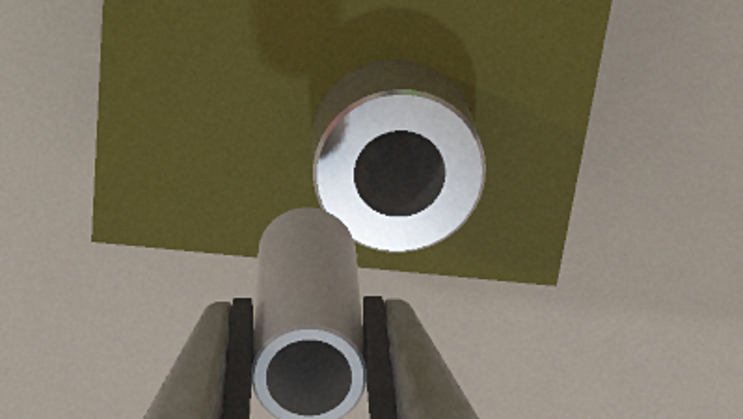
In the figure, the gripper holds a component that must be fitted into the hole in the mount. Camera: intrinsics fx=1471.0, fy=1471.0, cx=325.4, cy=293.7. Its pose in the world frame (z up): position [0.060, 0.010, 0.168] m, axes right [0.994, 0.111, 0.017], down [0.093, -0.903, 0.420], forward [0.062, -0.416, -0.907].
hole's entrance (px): (399, 174)
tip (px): (307, 252)
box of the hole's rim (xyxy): [353, 130, 445, 217]
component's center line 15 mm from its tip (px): (308, 329)
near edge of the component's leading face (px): (302, 207)
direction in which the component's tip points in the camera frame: [-0.02, -0.42, 0.91]
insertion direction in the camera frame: [-0.02, -0.42, 0.91]
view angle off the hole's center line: 21 deg
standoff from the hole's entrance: 0.0139 m
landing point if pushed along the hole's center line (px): (306, 195)

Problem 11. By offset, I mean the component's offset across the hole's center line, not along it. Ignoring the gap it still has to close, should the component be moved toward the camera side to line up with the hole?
Yes

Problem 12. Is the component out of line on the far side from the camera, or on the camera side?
On the far side from the camera, 1.2 mm.

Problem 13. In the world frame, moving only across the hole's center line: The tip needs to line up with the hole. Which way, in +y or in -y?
+y

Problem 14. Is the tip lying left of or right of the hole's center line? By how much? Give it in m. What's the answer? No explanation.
0.0090 m left

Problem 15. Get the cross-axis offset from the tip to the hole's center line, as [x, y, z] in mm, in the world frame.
[8.6, 3.0, 0.0]

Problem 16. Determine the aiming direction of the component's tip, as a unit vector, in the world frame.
[0.00, 0.00, -1.00]
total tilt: 0 deg
